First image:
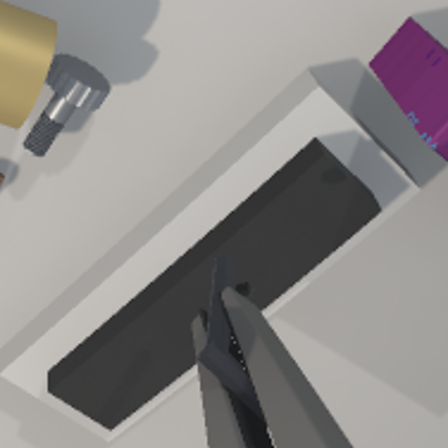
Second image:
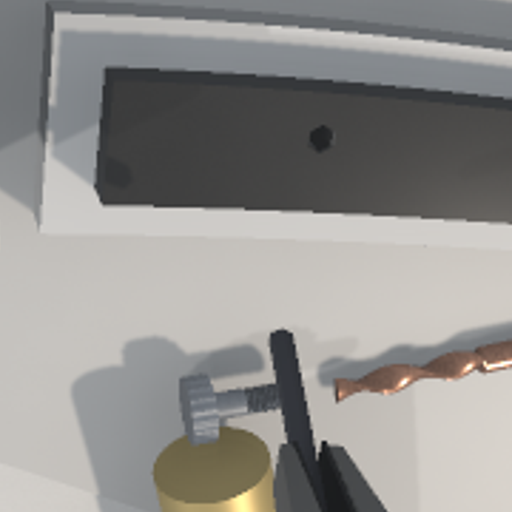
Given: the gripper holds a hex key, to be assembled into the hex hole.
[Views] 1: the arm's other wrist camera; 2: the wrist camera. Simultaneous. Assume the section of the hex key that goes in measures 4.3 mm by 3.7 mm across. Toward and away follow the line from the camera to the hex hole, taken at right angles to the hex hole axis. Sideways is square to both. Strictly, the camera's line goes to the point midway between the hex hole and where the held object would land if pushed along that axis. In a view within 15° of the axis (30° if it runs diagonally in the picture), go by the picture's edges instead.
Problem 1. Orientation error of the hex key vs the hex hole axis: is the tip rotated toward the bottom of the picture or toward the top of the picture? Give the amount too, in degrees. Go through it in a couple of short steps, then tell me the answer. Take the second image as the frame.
Tip at x=280, y=335
20 mm back along its center line: x=299, y=434
If it were straight, that would be at x=318, y=400
The difference has a component of 39.1 px toward the bottom of the picture
At about 5.51 px/mm, that's 39.1 / 5.51 = 7.1 mm
Its back end leans asin(7.1 / 20) = 21° that way, so its tip points toward the top of the picture
Answer: up, 21 degrees

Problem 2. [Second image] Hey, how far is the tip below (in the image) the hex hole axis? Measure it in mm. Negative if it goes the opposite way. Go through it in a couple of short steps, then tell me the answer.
Tip at x=280, y=335, hex hole at x=321, y=138
Gap along the axis ≈ 24.5 mm
Pushed straight in, it lands at x=240, y=269
Its miss has a component of 132.8 px toward the bottom of the picture
Scale that way ≈ 5.12 px/mm
Offset = 132.8 / 5.12 = 25.9 mm
Answer: 25.9

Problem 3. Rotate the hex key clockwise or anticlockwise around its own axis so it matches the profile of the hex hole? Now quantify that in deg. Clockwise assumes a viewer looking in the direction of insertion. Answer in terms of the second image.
Hard to tell from this view: probably between 20 degrees clockwise and 10 degrees anticlockwise. I'd look again from closer, or from another side.

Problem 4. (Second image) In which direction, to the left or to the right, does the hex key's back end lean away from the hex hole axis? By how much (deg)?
left, 4 degrees

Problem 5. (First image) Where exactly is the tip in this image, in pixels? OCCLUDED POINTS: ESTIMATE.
x=223, y=264

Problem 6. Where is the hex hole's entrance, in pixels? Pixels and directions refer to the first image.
x=243, y=290

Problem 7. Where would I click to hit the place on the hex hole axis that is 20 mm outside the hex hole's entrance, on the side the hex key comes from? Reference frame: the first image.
x=259, y=343

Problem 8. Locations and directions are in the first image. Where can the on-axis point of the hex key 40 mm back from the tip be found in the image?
x=217, y=340

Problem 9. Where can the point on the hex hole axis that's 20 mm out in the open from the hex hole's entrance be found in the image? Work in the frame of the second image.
x=362, y=181

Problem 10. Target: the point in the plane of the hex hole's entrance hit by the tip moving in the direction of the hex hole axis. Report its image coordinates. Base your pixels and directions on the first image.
x=204, y=201
